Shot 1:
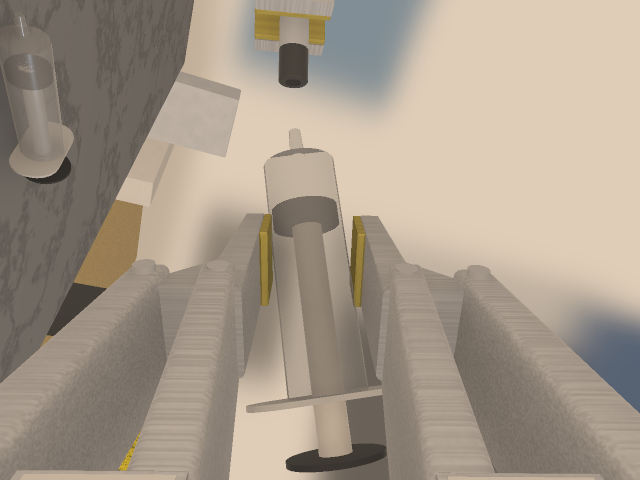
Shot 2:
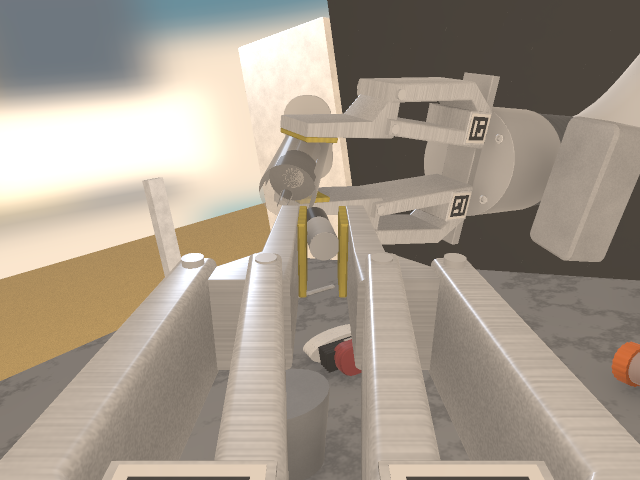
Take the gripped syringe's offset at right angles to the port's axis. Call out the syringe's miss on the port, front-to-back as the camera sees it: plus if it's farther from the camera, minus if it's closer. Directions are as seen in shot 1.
+10 mm
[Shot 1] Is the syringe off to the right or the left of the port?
It's off to the right.
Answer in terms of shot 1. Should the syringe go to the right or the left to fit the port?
It should go to the left.
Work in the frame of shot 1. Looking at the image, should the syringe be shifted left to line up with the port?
Yes
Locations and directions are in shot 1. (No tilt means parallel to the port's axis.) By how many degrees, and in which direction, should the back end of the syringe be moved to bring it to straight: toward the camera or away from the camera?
13°, away from the camera
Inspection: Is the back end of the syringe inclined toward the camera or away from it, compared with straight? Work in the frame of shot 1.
The back end is inclined 13° toward the camera.
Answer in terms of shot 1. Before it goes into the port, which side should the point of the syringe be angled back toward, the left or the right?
It should be angled back toward the right.
